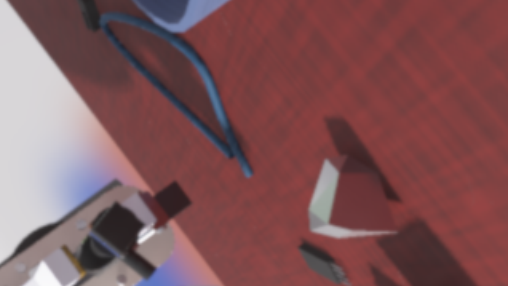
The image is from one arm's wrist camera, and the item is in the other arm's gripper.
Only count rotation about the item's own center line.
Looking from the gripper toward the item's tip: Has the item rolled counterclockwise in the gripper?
no
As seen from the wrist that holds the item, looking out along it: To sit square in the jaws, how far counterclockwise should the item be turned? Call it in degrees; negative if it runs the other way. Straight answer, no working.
+15.2
